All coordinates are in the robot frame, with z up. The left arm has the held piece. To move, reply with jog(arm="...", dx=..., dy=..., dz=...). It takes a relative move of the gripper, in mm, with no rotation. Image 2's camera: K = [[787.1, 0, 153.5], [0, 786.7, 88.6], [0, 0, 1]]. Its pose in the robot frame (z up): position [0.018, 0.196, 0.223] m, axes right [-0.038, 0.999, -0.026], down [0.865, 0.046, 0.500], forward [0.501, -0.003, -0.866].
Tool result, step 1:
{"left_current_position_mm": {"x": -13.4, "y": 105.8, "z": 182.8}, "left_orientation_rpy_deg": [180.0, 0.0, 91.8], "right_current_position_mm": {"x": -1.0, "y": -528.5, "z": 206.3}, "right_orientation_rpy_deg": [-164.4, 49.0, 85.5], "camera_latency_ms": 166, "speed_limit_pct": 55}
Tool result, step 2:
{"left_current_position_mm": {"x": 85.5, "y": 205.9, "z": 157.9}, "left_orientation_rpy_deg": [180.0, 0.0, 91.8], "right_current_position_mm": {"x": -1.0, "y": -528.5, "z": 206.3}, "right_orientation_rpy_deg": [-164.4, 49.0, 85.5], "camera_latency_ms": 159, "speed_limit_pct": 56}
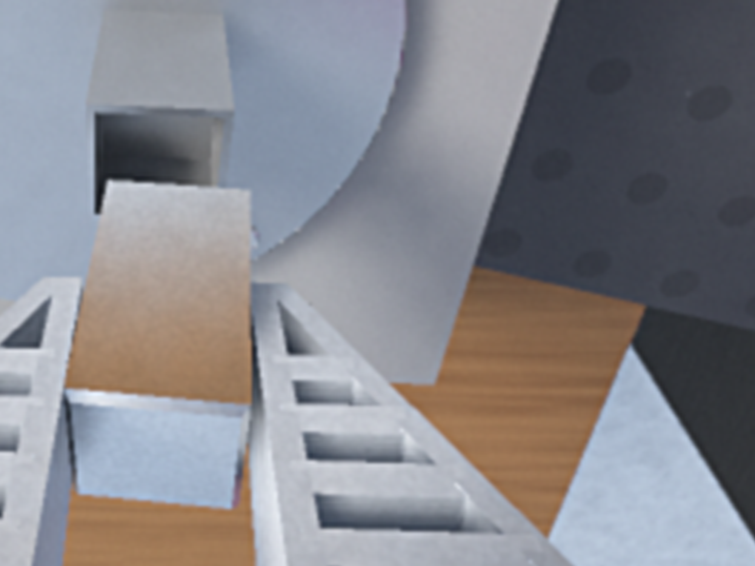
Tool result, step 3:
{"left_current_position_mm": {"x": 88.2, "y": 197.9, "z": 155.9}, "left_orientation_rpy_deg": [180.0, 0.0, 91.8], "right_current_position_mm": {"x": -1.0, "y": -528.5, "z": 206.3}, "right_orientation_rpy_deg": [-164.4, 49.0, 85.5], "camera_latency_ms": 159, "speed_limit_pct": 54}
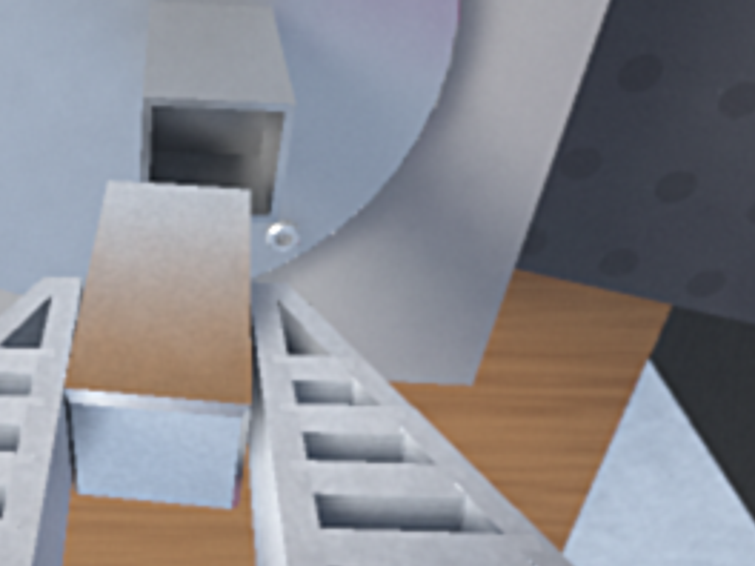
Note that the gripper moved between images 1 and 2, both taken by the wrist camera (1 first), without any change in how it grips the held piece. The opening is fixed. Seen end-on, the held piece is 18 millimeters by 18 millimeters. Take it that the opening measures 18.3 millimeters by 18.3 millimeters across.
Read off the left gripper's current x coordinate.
88.2 mm
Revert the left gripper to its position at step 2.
jog(arm="left", dx=-2.7, dy=8.0, dz=2.0)
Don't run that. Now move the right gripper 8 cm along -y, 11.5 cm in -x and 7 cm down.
jog(arm="right", dx=-115.0, dy=-80.0, dz=-70.0)
